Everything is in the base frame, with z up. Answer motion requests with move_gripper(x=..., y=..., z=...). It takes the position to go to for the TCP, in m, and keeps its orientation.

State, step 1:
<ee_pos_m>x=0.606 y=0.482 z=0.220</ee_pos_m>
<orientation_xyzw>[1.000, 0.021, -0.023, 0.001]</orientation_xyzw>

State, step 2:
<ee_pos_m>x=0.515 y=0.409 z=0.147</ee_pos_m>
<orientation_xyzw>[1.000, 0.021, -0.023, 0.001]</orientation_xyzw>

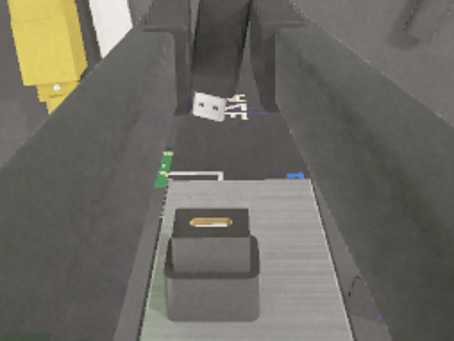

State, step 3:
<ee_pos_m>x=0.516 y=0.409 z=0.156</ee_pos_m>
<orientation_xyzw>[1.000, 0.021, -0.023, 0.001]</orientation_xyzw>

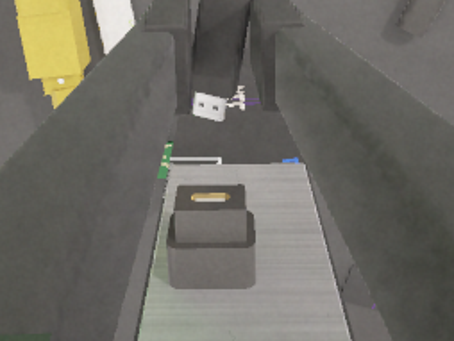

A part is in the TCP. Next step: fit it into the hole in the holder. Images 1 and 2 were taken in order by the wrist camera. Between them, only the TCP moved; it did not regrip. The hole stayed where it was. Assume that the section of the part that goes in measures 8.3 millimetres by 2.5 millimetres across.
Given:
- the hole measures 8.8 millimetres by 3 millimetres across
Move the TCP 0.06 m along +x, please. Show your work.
Now at x=0.516 y=0.409 z=0.156
Move by x=0.060 y=0.000 z=0.000
x: 0.516 + 0.060 = 0.576
y: 0.409 + 0.000 = 0.409
z: 0.156 + 0.000 = 0.156
Answer: move_gripper(x=0.576, y=0.409, z=0.156)
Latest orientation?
[1.000, 0.021, -0.023, 0.001]
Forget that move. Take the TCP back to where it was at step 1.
move_gripper(x=0.606, y=0.482, z=0.220)
